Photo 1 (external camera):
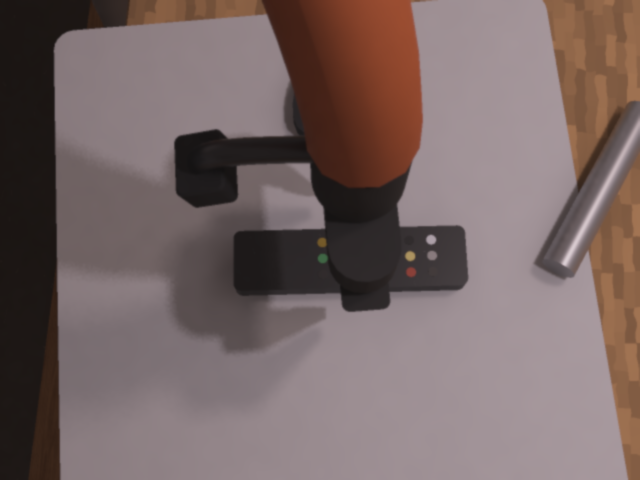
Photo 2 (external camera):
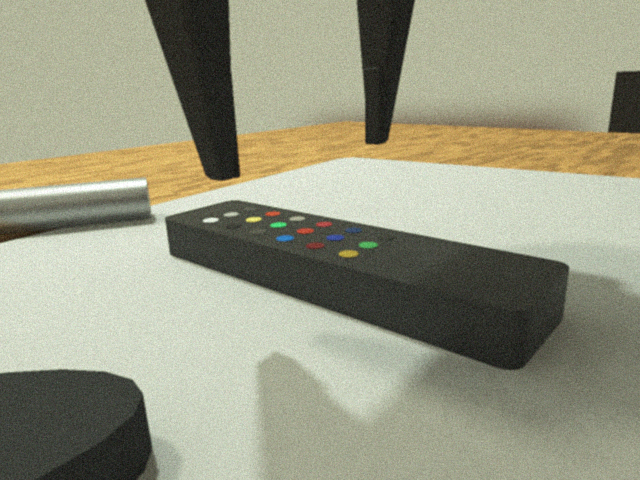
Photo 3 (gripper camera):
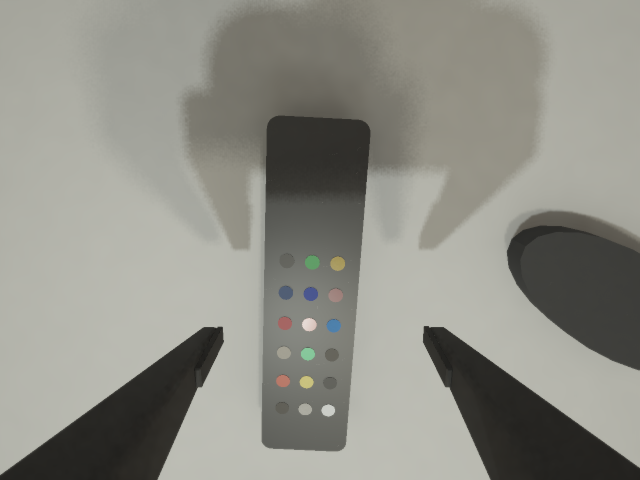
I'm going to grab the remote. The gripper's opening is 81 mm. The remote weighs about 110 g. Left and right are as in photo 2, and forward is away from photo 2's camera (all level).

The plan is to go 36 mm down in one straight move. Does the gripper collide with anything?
No
